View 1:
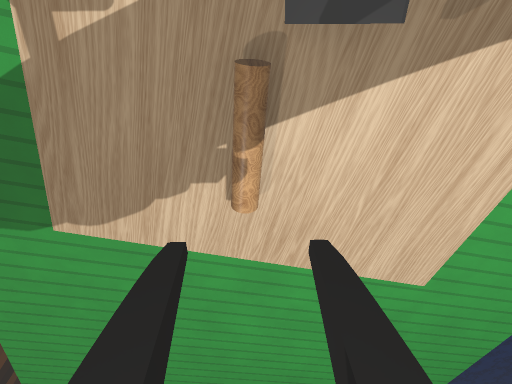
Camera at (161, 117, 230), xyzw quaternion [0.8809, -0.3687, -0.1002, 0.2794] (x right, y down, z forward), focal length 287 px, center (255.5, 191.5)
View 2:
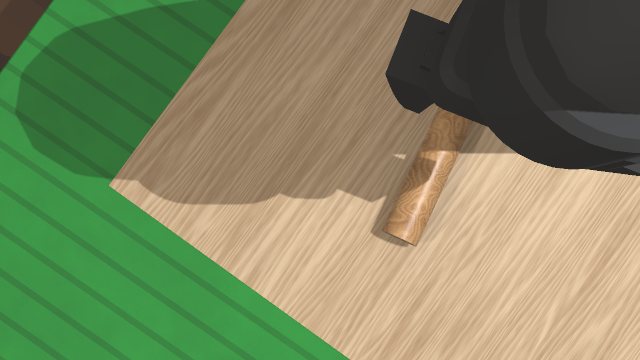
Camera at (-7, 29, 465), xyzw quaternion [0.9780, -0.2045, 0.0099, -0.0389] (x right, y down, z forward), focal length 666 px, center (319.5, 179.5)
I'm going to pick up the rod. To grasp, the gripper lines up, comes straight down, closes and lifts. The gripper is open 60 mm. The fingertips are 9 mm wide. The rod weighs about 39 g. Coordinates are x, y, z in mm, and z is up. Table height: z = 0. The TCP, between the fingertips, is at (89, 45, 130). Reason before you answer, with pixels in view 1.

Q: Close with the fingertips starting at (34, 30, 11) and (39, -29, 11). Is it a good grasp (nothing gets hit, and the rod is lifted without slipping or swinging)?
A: Open fingertips: (217, 192) and (266, 223)
Their height above the table: 11 mm
Way in: clear.
The fingers overlap it by 15 mm from their tips.
They only catch its edge, so the first finger pushes it aside.
Answer: No.
